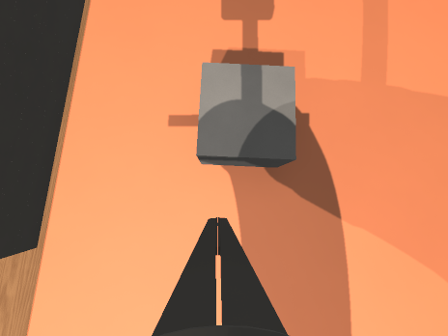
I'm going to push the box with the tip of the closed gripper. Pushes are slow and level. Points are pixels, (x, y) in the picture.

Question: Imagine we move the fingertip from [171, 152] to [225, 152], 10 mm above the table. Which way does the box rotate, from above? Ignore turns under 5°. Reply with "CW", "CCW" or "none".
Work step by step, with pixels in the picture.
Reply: In the picture, it goes mostly right.
The center of mass is at [243, 120]. Projected to the push's height, it's at [241, 127].
The push's line passes below the center of mass.
Pushing right, below the center of mass, turns it counterclockwise.
Answer: CCW
